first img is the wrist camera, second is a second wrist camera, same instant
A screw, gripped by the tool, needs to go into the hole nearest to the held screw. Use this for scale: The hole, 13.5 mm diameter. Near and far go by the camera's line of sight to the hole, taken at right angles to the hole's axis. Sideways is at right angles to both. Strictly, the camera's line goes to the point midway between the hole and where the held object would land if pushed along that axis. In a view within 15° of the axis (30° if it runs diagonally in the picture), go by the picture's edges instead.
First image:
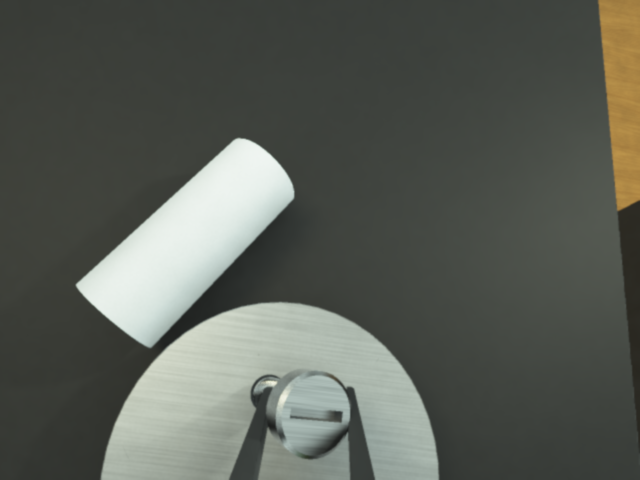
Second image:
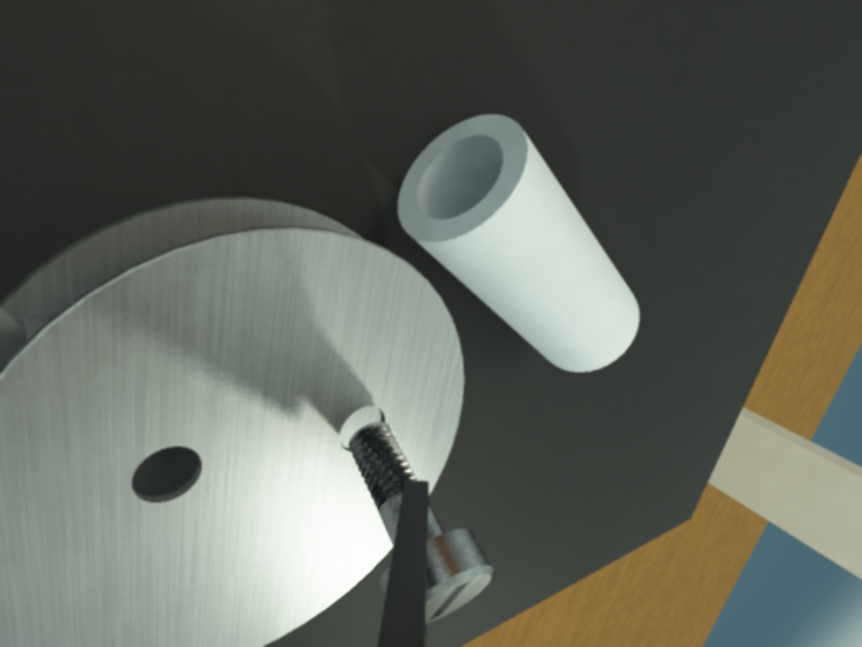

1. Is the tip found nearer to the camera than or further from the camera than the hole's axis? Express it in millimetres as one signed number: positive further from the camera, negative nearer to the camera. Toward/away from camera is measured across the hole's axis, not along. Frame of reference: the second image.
0.0
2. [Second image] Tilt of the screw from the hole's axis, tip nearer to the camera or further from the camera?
Nearer
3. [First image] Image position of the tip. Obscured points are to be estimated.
(268, 393)
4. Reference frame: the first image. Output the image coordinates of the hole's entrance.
(268, 393)
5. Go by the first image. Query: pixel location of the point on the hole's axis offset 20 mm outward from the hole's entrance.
(268, 394)
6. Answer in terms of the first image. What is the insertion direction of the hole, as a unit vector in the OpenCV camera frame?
[-0.10, 0.33, 0.94]
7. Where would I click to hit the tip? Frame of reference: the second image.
(369, 435)
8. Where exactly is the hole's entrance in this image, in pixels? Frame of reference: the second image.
(362, 429)
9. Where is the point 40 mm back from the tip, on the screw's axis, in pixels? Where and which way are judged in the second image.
(441, 586)
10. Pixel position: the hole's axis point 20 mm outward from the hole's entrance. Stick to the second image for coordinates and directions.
(407, 474)
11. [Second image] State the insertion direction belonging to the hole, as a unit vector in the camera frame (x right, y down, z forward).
[-0.60, -0.40, 0.70]
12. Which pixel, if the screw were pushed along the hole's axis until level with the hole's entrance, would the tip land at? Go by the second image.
(362, 429)
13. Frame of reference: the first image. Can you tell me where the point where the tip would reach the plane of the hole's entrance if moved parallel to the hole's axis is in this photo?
(268, 393)
